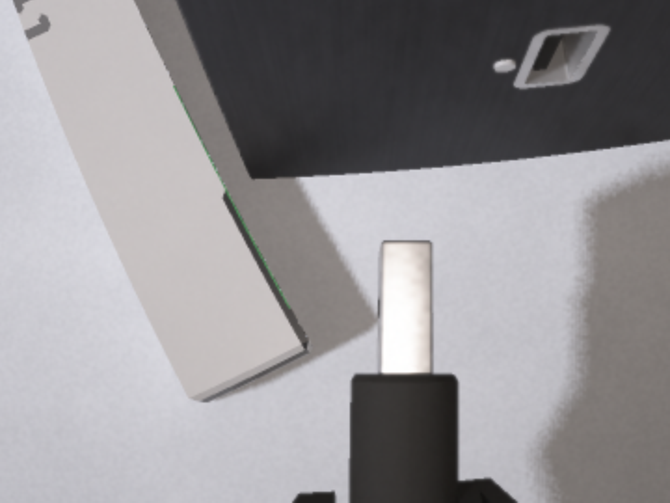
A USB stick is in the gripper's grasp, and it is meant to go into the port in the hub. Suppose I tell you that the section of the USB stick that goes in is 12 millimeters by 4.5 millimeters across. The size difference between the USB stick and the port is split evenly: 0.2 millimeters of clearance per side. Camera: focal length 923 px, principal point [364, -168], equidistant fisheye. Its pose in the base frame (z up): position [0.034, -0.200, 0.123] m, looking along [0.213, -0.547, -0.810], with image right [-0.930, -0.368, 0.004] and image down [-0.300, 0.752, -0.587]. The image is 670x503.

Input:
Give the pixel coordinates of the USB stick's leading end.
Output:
[403, 248]

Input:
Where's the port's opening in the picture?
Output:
[559, 58]

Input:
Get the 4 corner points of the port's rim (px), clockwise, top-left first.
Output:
[545, 34], [598, 29], [571, 79], [523, 84]

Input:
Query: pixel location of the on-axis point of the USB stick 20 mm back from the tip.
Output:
[402, 458]

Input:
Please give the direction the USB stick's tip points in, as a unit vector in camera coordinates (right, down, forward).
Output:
[0.01, -0.84, 0.54]

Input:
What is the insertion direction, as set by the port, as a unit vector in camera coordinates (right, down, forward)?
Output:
[-0.07, -0.81, 0.58]

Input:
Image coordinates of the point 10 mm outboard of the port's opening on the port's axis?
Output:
[576, 160]

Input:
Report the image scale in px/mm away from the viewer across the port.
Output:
3.8

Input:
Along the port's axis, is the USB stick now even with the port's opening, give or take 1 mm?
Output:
no

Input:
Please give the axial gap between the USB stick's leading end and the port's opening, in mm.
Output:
15.1 mm

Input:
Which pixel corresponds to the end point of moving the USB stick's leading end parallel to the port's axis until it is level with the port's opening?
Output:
[390, 98]

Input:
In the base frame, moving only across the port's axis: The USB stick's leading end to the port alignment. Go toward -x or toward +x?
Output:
-x

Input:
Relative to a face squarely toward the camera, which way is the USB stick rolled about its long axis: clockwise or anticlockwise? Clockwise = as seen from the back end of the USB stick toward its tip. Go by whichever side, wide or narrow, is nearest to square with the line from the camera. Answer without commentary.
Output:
clockwise

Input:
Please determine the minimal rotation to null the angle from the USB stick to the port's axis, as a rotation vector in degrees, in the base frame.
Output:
[3, 1, 5]

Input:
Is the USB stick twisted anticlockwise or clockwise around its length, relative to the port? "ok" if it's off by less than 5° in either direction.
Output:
ok

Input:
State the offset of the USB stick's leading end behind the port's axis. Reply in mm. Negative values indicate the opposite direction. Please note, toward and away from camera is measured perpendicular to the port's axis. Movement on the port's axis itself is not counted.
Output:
4.5

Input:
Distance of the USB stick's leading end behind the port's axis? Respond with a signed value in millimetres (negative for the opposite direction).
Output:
4.5

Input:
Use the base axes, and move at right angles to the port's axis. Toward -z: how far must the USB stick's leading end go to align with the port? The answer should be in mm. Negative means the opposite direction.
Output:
-7.0

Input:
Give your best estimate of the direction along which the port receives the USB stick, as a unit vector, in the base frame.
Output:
[0.44, -0.90, 0.00]

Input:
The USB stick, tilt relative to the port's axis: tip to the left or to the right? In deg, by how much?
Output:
right, 5.4°

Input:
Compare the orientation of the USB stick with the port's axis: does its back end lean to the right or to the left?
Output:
left

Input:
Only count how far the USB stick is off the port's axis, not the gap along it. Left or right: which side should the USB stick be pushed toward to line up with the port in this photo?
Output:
right

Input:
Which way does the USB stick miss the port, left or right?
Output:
left

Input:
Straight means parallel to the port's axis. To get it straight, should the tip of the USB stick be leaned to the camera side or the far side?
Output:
Lean it 2.5° to the far side.

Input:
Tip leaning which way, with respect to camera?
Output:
Toward the camera.
